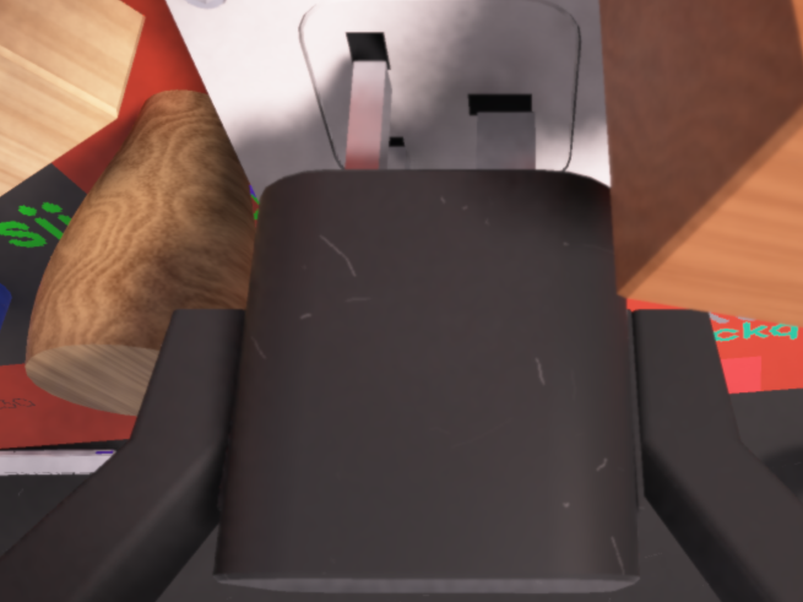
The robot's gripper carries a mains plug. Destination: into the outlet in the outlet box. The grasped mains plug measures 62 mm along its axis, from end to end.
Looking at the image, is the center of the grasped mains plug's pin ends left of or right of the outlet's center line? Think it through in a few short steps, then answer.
Tip at (453, 116), outlet at (447, 104)
Gap along the axis ≈ 1.9 mm
Pushed straight in, it lands at (453, 106)
Its miss has a component of 6.5 px right
Scale that way ≈ 7.1 px/mm
Offset = 6.5 / 7.1 = 0.9 mm
So: Right
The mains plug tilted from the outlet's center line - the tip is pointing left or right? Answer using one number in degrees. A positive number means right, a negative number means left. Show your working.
Tip at (453, 116)
50 mm back along its center line: (440, 481)
If it were straight, that would be at (436, 469)
The difference has a component of 4.6 px right
At about 8.67 px/mm, that's 4.6 / 8.67 = 0.5 mm
Its tail end leans asin(0.5 / 50) = 1° that way, so its tip points left
So: -1
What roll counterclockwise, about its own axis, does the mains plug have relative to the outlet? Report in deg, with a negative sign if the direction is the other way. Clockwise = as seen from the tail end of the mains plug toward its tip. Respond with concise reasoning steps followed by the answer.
Across its tip, its midline runs from (371, 116) to (535, 116)
Matched to the outlet, that would run from (371, 116) to (535, 116)
So it's rolled about 0°
So: 0
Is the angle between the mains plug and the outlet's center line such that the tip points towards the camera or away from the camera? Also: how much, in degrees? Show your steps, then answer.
Tip at (453, 116)
50 mm back along its center line: (440, 481)
If it were straight, that would be at (436, 469)
The difference has a component of 15.0 px away from the camera
At about 2.4 px/mm, that's 15.0 / 2.4 = 6.2 mm
Its tail end leans asin(6.2 / 50) = 7° that way, so its tip points towards the camera
So: 7° towards
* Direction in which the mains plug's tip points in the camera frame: [0.00, -0.92, 0.39]
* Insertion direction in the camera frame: [0.00, -0.87, 0.50]
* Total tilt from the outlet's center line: 7°
